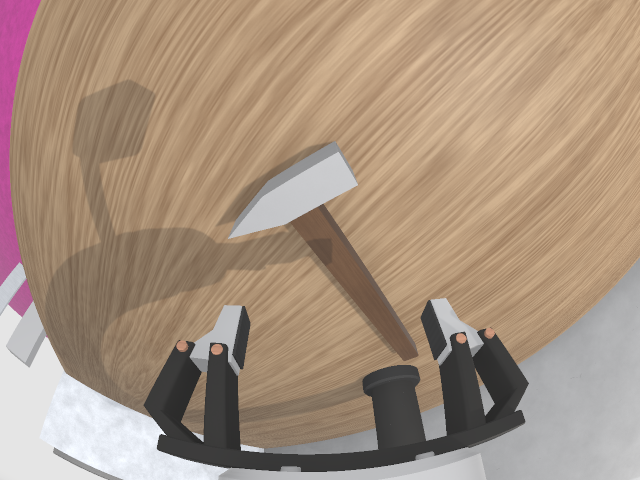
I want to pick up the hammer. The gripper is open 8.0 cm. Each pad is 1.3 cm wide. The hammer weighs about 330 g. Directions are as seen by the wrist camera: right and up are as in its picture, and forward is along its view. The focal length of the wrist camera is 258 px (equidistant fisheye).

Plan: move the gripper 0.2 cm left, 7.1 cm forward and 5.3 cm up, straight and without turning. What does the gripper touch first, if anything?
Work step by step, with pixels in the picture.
Path of the gripper's tip: [338, 314] to [327, 210]
Height above the table: 8.6 cm to -0.3 cm
After 6.4 cm, a finger hits the hammer at [265, 229].
Answer: The hammer

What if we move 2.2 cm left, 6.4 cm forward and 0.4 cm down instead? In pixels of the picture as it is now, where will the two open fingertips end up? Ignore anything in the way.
[242, 292] and [357, 291]

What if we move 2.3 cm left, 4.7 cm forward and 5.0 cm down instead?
[238, 363] and [357, 363]

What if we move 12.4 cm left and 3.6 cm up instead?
[70, 235] and [163, 230]

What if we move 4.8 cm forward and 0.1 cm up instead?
[268, 292] and [395, 289]
